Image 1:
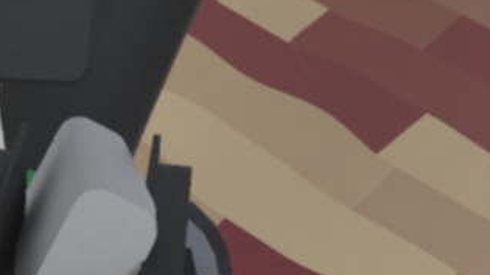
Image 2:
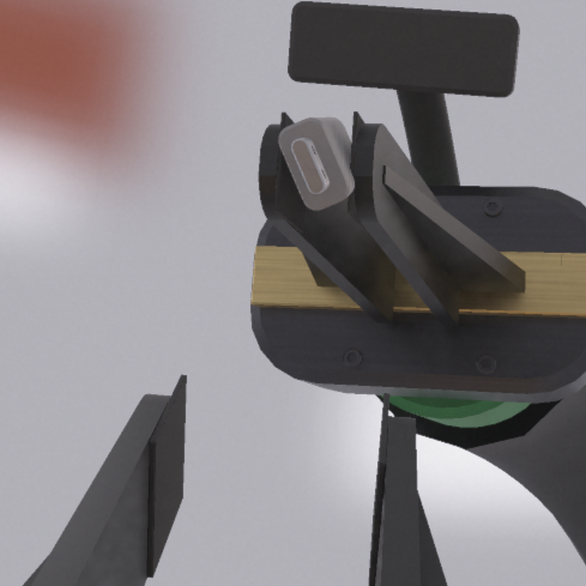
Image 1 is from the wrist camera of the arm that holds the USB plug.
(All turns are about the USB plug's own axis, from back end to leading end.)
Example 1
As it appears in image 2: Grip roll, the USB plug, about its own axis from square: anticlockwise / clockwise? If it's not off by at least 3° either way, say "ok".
anticlockwise
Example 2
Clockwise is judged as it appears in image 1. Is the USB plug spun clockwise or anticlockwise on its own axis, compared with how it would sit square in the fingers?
clockwise
